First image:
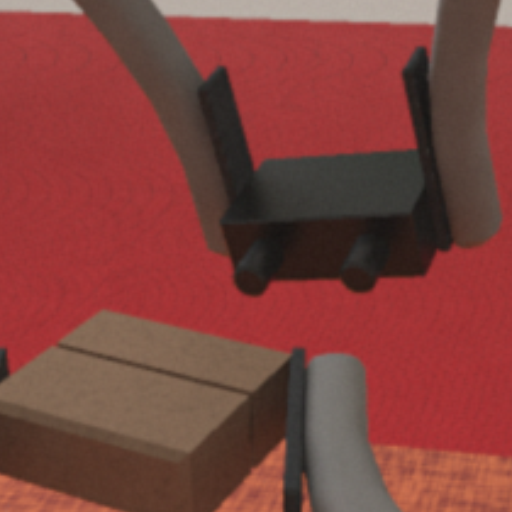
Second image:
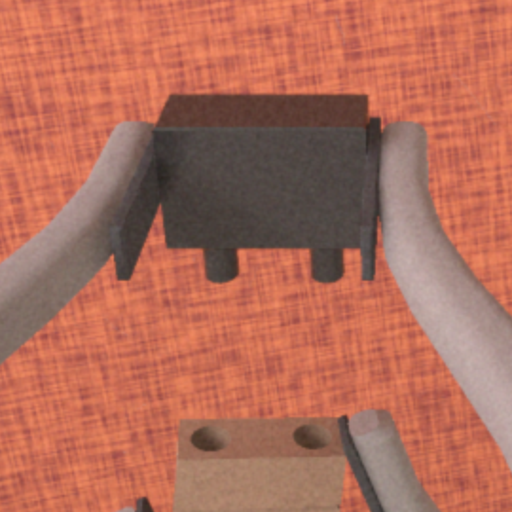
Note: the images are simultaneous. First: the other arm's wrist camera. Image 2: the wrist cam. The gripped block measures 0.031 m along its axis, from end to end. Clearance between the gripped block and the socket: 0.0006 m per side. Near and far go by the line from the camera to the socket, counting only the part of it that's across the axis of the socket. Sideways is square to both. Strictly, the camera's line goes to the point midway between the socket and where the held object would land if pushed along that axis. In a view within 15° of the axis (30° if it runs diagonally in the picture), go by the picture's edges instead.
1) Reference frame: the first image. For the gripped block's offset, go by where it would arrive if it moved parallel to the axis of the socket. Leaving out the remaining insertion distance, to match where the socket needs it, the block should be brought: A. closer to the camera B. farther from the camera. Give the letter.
A
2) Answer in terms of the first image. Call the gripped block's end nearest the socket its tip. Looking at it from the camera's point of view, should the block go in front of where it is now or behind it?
front
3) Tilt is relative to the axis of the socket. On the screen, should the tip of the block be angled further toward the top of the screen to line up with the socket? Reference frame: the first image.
Yes
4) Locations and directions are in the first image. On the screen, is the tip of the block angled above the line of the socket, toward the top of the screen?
No
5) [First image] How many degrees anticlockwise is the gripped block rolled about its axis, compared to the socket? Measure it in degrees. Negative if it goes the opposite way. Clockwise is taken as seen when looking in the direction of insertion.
-10
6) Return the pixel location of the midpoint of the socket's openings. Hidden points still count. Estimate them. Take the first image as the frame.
(196, 367)
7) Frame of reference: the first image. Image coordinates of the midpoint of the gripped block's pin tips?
(301, 281)
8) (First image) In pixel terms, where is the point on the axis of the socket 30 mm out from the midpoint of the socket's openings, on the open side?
(301, 277)
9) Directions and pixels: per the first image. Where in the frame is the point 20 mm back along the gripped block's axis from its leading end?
(340, 215)
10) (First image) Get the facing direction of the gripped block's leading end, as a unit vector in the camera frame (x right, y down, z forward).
[-0.29, 0.52, -0.80]
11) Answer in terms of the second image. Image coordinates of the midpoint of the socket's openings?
(262, 437)
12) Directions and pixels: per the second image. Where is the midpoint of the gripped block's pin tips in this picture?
(275, 275)
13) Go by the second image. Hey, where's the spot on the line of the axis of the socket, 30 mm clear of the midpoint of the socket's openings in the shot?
(277, 283)
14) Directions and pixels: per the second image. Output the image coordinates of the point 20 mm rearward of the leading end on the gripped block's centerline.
(268, 172)
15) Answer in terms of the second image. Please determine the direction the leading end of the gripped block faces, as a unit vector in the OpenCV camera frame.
[-0.01, 0.91, 0.42]
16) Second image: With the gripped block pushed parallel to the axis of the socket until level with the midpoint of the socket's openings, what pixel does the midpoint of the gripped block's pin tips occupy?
(259, 433)
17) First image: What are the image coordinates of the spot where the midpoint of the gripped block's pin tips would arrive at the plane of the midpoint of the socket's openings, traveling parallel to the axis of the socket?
(194, 375)
